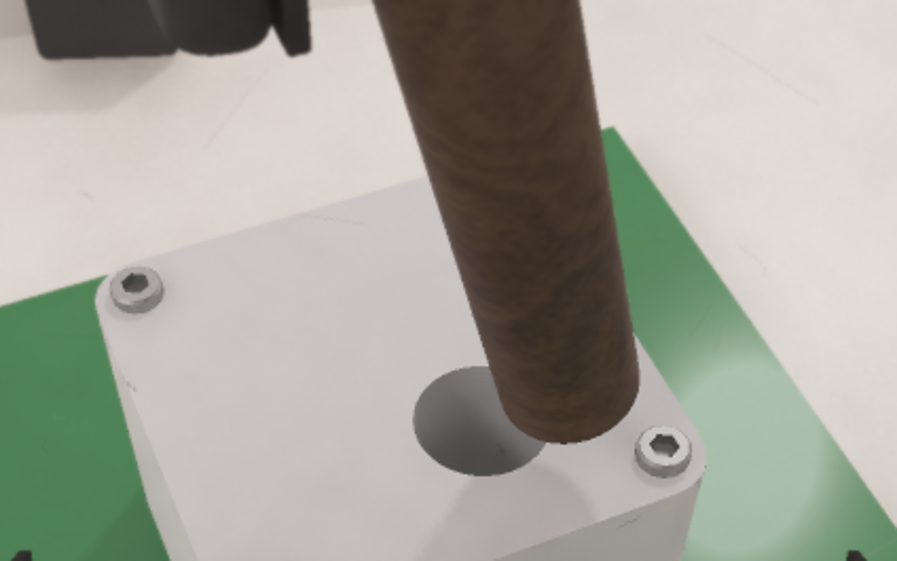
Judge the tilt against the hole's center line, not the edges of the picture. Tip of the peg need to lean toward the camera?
Yes

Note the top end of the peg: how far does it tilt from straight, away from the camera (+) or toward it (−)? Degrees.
-8°

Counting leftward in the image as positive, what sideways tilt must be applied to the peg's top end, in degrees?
-11°

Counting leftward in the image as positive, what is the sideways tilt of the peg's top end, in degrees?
11°

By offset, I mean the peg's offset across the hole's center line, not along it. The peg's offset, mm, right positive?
10 mm

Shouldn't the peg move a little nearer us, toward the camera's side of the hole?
No

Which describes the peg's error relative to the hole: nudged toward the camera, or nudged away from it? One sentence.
It's nudged toward the camera.

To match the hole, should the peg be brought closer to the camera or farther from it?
Farther
